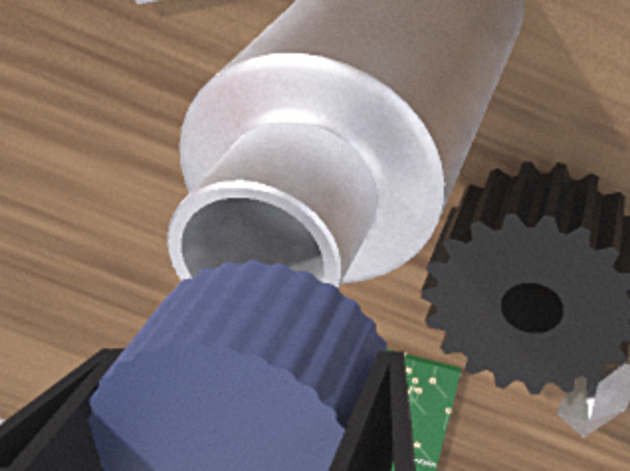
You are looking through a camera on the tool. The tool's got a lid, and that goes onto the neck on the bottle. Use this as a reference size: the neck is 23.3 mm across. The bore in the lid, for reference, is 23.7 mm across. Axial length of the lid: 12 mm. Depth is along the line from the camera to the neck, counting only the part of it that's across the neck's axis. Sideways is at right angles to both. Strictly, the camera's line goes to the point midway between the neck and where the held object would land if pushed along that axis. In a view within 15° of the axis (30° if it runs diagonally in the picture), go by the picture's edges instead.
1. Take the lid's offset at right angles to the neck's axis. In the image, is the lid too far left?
No
